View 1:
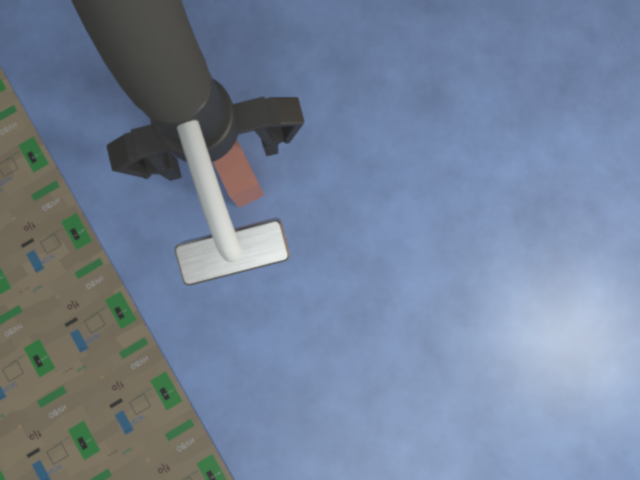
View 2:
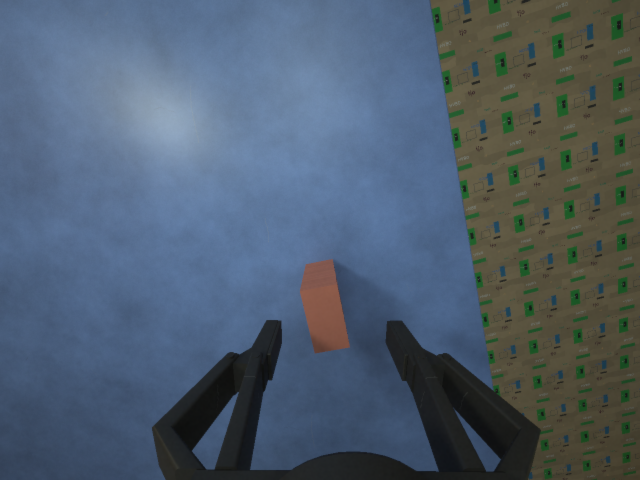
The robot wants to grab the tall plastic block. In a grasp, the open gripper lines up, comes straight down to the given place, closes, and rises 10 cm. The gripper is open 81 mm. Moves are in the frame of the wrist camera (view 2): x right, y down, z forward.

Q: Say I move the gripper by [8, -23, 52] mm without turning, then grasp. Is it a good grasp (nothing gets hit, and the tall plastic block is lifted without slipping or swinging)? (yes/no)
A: yes
